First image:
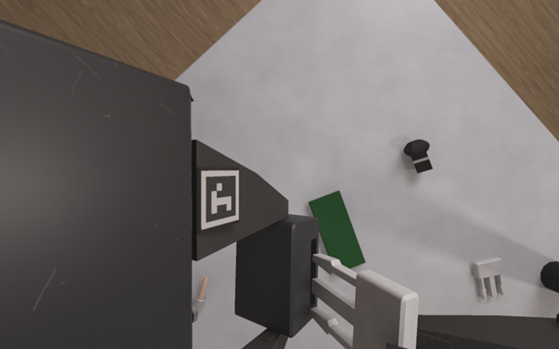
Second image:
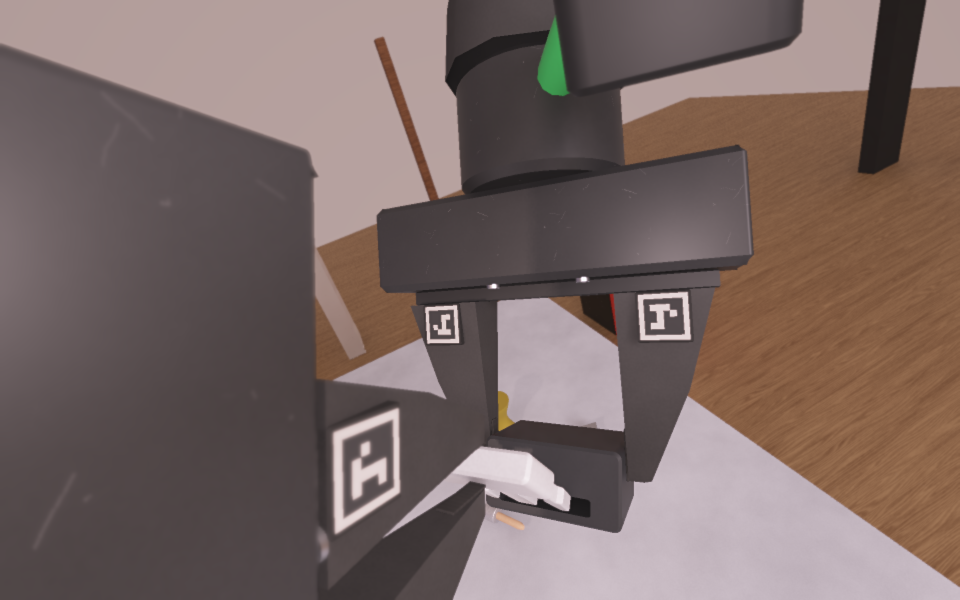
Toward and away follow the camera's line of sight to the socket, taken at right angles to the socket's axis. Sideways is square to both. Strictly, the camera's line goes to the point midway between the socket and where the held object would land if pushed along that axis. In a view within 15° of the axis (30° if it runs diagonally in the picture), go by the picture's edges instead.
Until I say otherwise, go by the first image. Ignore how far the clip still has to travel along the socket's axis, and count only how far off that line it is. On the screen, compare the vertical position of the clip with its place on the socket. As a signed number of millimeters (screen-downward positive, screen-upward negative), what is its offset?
+5 mm
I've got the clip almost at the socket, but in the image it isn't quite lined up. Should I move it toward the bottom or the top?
top
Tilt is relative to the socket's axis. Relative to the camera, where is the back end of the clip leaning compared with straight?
Toward the camera
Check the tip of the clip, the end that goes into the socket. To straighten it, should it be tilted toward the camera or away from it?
Toward the camera
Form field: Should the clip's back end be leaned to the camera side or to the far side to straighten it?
The back end should be leaned 26° to the far side.
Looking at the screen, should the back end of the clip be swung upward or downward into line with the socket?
upward
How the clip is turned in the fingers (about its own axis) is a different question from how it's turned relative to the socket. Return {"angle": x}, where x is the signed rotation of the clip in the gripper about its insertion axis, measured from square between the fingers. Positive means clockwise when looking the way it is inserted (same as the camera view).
{"angle": -3}
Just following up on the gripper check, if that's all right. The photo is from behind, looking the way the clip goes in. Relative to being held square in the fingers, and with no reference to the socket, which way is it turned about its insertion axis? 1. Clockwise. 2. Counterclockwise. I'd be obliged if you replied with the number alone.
2
